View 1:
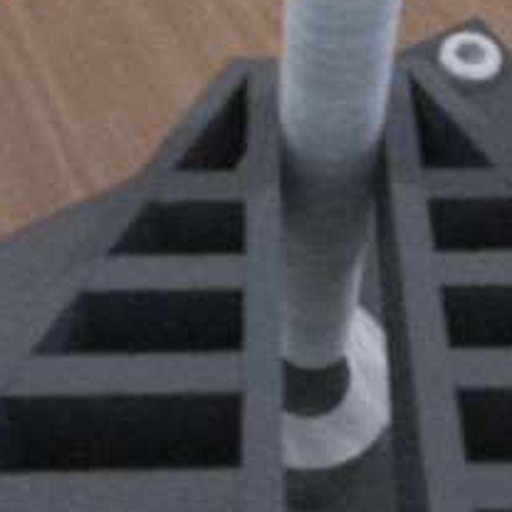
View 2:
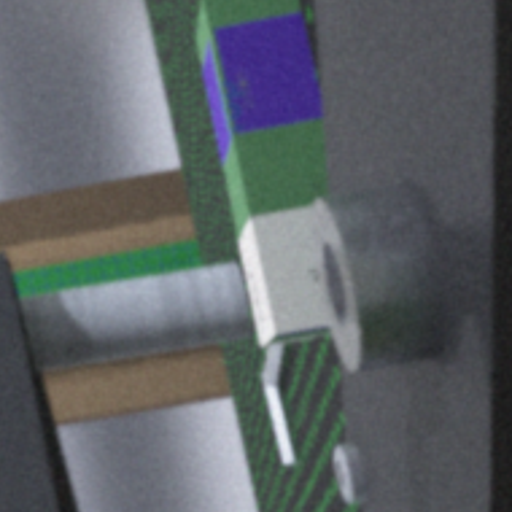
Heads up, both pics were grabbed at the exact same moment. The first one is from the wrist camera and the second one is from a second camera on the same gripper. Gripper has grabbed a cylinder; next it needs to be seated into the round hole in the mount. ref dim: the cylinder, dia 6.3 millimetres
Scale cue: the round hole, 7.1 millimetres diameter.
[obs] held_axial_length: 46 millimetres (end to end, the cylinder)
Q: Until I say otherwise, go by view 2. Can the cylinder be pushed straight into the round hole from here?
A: Yes. It's lined up and straight, so slide it straight in.
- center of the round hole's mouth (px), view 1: [308, 373]
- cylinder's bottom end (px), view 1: [311, 327]
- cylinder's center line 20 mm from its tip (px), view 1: [326, 175]
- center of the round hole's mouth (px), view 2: [334, 284]
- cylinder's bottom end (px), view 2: [241, 300]
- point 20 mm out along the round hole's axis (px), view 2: [95, 326]
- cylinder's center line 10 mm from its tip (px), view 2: [122, 319]
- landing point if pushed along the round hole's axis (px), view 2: [334, 283]
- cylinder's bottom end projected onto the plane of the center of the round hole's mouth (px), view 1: [309, 373]

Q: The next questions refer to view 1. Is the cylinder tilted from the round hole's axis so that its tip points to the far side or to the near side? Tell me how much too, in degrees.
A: 0.5° to the near side
